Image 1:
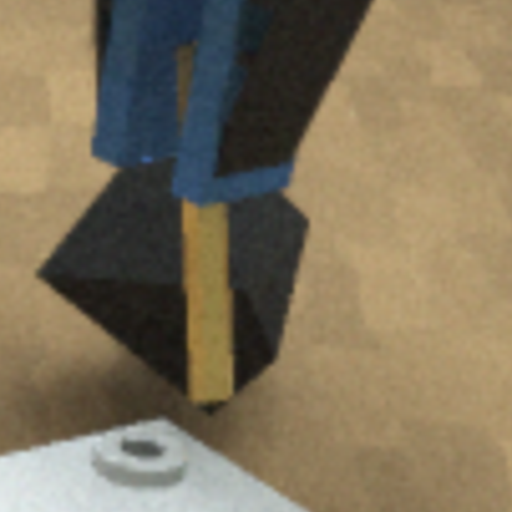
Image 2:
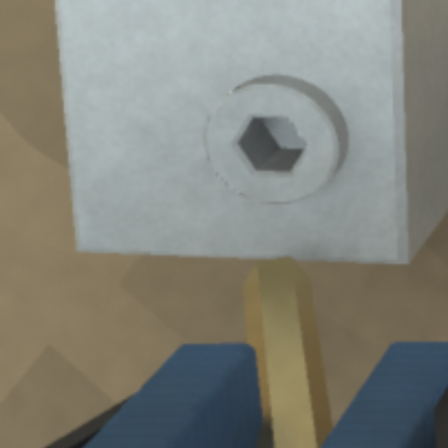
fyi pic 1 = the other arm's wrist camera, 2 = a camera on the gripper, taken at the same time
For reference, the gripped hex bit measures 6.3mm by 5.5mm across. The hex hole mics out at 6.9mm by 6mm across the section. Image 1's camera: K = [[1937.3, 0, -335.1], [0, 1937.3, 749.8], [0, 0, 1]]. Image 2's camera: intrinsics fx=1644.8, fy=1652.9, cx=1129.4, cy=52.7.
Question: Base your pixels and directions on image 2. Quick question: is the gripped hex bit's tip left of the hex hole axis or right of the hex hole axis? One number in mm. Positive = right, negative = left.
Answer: 0.2
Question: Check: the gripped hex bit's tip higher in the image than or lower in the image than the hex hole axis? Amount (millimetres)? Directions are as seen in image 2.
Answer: Lower, 13.5 mm
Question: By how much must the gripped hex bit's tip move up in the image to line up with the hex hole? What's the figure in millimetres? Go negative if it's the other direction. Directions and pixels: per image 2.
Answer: 13.5
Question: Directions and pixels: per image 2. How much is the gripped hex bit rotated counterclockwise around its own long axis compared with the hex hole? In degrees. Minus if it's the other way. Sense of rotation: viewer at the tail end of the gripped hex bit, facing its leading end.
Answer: 2.7
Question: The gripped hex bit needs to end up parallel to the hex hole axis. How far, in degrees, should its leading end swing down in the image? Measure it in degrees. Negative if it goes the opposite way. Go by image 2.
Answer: 3.6
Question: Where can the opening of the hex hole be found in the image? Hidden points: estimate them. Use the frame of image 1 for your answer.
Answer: [142, 446]
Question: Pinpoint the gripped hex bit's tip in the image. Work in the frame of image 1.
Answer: [212, 400]
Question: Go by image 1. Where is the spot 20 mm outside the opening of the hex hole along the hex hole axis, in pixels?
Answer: [167, 319]
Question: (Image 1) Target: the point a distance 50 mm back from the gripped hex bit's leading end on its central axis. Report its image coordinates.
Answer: [197, 47]
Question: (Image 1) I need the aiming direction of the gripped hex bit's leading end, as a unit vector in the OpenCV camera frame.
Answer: [0.12, 0.95, 0.27]
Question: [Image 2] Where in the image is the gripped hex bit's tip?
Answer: [276, 280]
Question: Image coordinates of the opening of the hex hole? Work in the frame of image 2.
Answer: [270, 146]
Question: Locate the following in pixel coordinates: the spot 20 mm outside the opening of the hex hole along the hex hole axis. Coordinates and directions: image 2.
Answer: [190, 217]
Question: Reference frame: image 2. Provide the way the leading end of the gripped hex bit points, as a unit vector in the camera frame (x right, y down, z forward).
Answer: [-0.48, -0.31, 0.82]
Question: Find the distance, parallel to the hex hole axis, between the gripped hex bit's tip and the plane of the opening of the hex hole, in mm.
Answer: 4.3 mm
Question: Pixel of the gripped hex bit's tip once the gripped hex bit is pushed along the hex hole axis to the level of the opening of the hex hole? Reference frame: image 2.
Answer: [290, 263]
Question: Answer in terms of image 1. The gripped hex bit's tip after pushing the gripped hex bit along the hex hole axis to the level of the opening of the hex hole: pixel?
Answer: [206, 425]
